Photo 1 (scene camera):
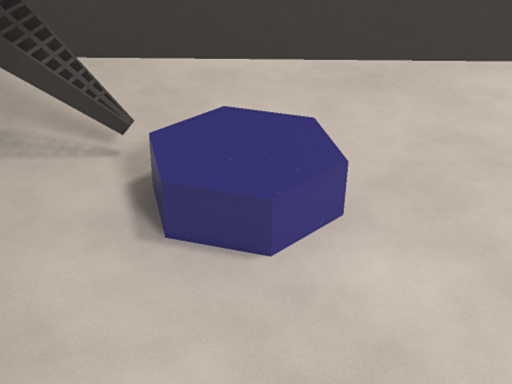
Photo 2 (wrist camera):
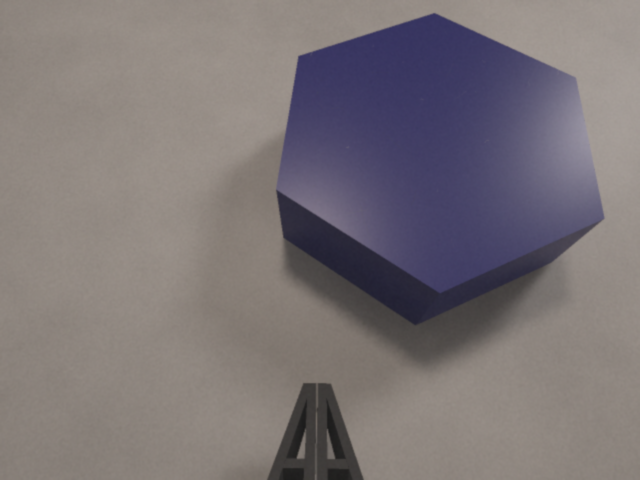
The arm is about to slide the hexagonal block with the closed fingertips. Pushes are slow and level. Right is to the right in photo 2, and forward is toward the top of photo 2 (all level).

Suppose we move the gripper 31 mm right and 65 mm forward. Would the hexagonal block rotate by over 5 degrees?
No
